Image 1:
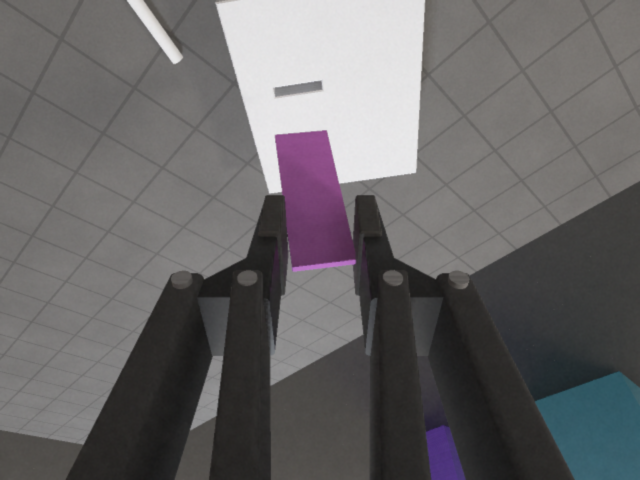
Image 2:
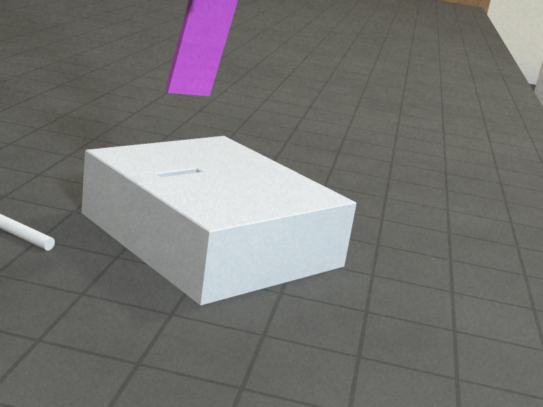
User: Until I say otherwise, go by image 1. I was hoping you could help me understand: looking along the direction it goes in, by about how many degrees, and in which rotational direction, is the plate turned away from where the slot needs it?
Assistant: 7° clockwise

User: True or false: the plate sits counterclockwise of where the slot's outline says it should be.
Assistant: False.

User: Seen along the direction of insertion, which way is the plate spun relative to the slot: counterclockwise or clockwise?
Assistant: It's spun clockwise.

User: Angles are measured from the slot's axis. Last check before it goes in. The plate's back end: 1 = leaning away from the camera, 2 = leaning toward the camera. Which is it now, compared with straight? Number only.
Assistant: 1

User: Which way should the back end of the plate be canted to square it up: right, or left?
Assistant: It should be canted left.

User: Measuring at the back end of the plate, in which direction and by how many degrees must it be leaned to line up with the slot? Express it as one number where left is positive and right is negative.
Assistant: +5°
